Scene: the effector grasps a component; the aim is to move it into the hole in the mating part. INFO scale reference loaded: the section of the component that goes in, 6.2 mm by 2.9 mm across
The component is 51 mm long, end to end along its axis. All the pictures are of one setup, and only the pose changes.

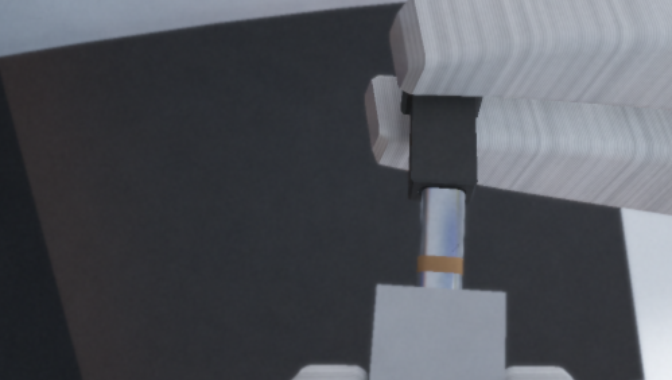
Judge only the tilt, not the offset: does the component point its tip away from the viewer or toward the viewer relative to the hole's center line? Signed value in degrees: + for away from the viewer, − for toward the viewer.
-11

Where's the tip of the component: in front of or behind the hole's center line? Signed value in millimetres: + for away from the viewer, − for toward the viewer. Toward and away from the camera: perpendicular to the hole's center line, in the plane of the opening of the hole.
-1.2

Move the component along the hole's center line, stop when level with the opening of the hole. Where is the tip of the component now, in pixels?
(443, 188)

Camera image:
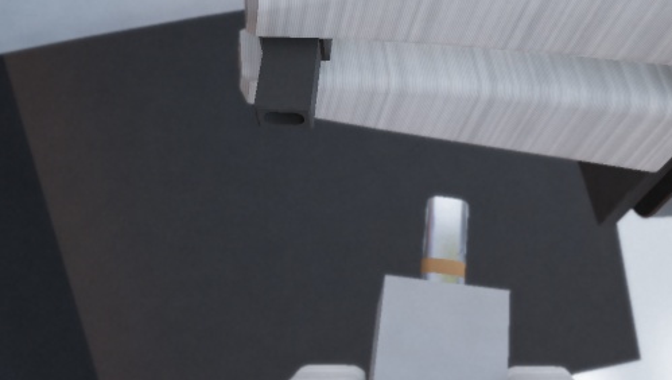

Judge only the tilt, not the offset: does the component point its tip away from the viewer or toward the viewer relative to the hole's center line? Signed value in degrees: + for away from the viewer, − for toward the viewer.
-1

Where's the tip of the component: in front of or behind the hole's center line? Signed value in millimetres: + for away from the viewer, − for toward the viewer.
-10.6

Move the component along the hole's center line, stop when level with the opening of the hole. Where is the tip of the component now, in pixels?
(447, 94)

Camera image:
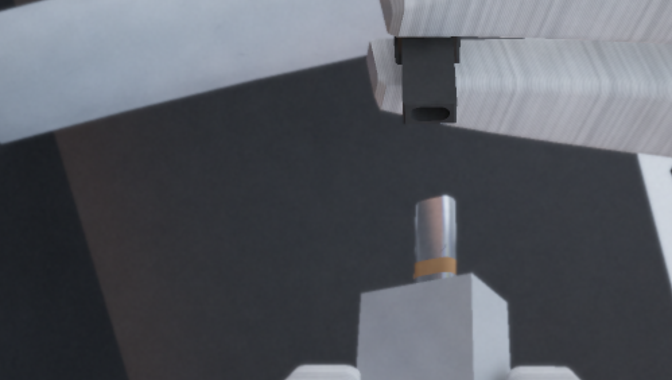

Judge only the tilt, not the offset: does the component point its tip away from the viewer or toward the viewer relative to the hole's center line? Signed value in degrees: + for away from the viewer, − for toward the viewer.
-5

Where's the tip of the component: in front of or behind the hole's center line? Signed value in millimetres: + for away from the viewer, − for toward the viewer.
-7.6

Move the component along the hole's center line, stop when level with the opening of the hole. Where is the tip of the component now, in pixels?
(430, 85)

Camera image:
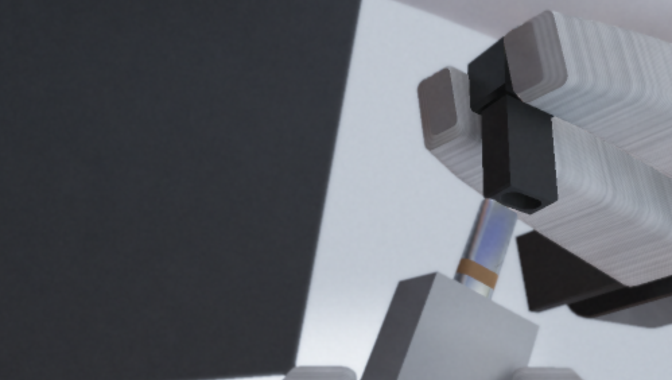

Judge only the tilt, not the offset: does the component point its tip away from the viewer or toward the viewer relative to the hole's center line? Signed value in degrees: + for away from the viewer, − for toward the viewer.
-2

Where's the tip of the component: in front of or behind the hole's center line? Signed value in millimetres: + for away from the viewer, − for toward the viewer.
-3.0

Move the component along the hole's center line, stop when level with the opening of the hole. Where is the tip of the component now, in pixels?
(499, 192)
